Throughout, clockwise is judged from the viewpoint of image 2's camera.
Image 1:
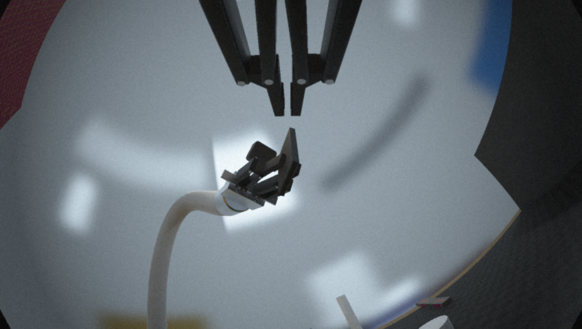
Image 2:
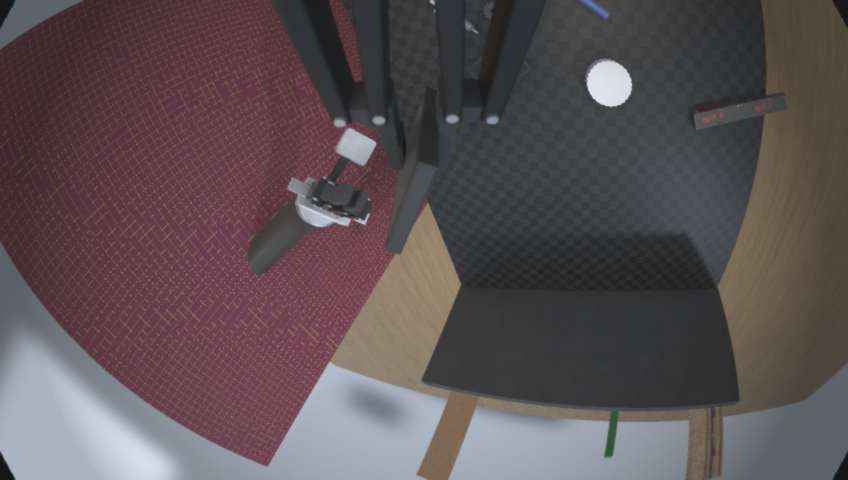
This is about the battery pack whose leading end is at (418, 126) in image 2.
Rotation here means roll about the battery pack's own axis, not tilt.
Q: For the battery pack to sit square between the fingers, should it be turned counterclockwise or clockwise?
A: Counterclockwise
